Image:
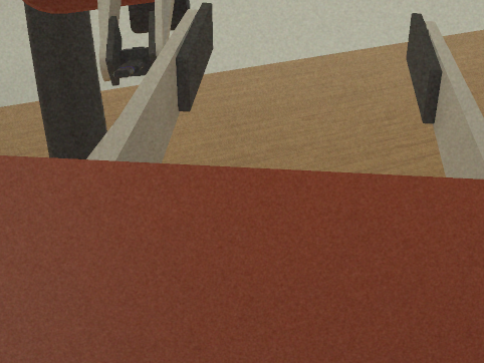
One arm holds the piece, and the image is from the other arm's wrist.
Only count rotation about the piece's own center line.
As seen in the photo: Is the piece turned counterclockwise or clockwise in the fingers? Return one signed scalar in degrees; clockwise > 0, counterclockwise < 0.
4
